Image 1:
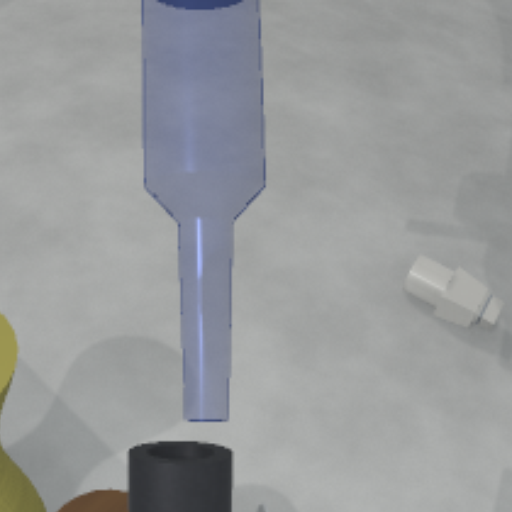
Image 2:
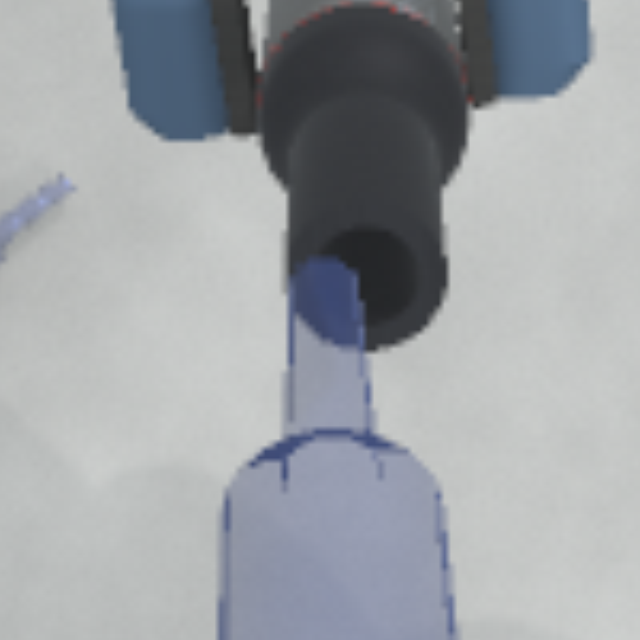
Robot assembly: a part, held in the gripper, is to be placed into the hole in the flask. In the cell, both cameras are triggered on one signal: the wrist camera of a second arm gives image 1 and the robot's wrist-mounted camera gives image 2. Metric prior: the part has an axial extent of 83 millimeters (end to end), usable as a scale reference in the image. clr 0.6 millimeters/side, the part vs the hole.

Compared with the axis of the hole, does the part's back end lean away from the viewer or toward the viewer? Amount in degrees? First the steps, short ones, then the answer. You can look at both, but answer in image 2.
If it were straight, the part would be seen about 24° from end-on
It's seen about 32° from end-on
Its back end leans 32 - 24 = 8° away from the viewer, so its tip points toward the viewer
So: 8 degrees away

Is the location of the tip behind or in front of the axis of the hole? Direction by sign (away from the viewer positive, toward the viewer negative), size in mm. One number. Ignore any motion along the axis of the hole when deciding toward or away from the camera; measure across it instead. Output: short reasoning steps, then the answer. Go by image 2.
Image 2: tip at (323, 287), hole at (365, 277)
Image 1: tip at (206, 420), hole at (180, 451)
Let g be the gap along the axis, d the offset away from image 2's camera, and s the offset to the right in image 2
s ≈ -2.1 mm
In image 2 it looks 0.5 mm out along the axis: 0.41 g + 0.91 d + 0.02 s = 0.5
In image 1 it looks 2.5 mm out along the axis: 0.98 g + 0.22 d + 0.03 s = 2.5
Solving: g = 2.8 mm, d = -0.6 mm
So: -0.6
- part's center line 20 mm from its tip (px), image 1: (204, 168)
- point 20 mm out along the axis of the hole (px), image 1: (182, 197)
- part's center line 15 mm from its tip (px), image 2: (331, 469)
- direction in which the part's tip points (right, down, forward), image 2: [0.01, -0.59, 0.81]
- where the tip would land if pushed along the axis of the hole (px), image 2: (324, 265)
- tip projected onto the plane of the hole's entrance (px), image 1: (205, 454)
